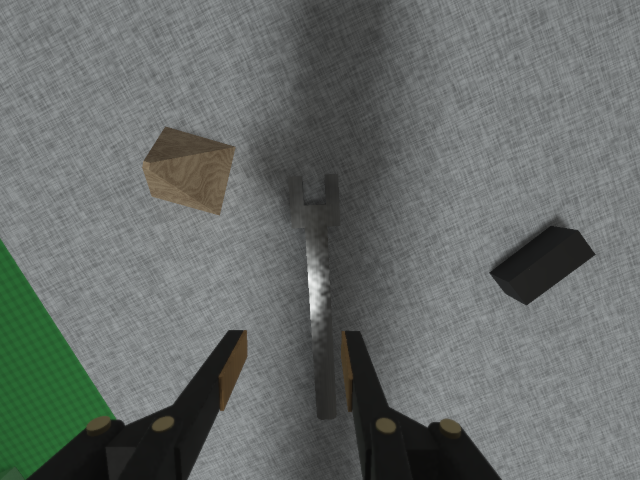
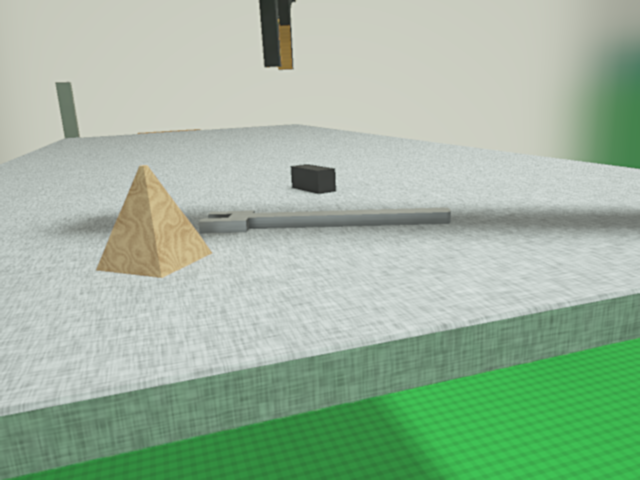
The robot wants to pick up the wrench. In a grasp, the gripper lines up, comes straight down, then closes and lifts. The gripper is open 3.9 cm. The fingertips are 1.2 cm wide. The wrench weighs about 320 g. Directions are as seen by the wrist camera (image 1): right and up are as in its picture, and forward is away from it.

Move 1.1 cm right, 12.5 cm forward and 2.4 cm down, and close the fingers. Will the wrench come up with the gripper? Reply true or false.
true

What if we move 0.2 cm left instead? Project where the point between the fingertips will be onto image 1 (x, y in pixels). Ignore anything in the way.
(289, 344)

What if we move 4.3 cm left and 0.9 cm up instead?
(190, 321)

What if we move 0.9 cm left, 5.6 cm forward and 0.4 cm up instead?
(287, 305)

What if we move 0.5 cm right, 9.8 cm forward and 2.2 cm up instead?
(312, 269)
